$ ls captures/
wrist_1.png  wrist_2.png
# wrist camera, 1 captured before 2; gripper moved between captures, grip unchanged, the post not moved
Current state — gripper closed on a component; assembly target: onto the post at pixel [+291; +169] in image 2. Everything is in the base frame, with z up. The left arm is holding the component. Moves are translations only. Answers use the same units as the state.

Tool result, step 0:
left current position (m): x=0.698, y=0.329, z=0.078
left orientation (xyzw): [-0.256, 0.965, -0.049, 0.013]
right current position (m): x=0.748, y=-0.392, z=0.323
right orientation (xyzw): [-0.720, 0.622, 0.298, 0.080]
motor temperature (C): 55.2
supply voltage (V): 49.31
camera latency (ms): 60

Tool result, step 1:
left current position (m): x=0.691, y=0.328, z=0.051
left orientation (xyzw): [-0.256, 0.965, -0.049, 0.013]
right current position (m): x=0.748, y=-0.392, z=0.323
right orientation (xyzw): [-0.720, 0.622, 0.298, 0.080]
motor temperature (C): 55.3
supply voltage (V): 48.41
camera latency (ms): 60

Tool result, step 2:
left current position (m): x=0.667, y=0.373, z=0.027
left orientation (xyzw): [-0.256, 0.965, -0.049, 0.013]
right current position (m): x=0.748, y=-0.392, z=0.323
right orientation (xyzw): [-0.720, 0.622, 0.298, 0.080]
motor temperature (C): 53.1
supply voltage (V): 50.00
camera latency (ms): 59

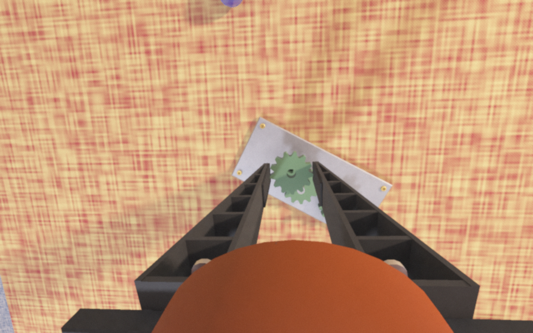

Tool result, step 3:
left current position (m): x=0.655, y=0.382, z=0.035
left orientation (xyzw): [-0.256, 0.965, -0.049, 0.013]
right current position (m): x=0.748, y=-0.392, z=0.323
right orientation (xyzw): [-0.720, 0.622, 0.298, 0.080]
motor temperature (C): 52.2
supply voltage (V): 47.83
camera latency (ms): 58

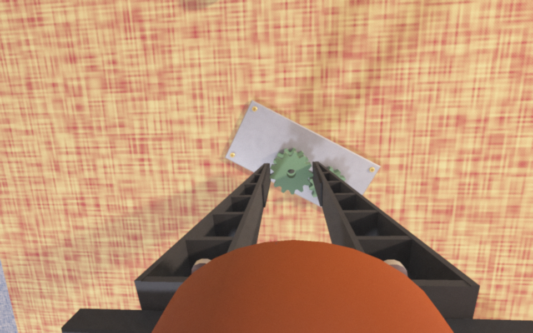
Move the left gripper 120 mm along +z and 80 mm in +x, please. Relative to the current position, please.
x=0.080, y=0.000, z=0.120
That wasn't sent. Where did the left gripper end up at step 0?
x=0.698, y=0.329, z=0.078
